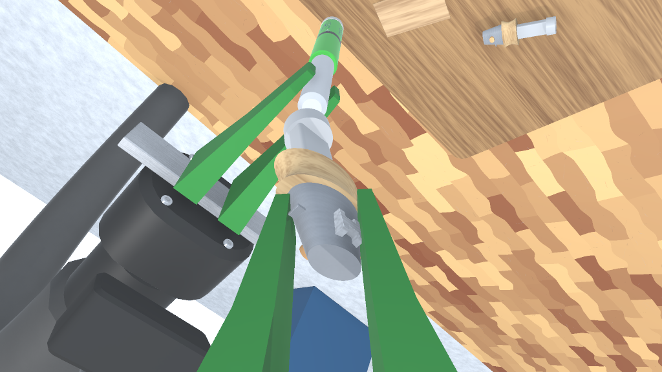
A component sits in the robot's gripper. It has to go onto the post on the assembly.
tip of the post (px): (311, 108)
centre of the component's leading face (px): (306, 129)
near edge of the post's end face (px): (314, 99)
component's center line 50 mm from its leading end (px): (323, 210)
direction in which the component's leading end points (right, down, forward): [-0.14, -0.56, 0.82]
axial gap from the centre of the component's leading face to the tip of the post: 15.7 mm
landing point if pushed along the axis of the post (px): (311, 112)

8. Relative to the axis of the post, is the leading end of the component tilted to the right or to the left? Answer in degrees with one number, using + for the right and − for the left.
-11

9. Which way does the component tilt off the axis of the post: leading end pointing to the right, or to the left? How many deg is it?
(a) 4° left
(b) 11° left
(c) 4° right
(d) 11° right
b

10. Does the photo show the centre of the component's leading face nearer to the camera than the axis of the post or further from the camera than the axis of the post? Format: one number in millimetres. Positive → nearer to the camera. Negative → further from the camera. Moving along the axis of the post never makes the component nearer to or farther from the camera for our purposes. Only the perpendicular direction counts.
-1.9

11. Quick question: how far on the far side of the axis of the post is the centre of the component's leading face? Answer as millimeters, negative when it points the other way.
1.9

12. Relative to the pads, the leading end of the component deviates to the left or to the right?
left
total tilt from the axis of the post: 12°
